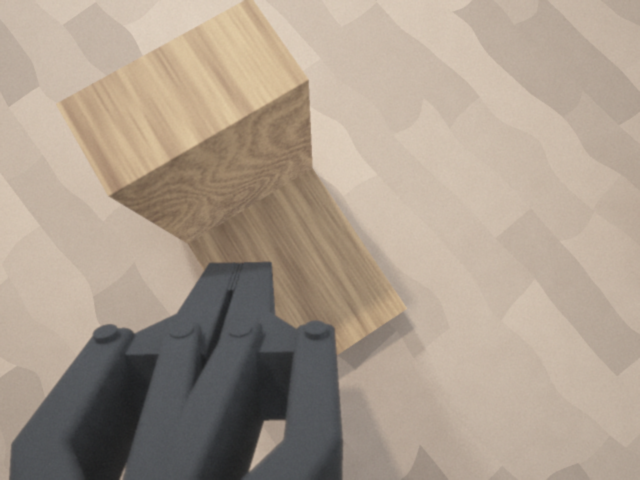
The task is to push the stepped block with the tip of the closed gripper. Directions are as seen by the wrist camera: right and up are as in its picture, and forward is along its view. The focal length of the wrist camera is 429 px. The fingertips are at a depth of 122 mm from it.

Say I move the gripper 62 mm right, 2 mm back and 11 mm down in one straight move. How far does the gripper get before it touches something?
All the way

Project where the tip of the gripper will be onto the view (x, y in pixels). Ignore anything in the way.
[461, 331]

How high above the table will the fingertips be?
48 mm
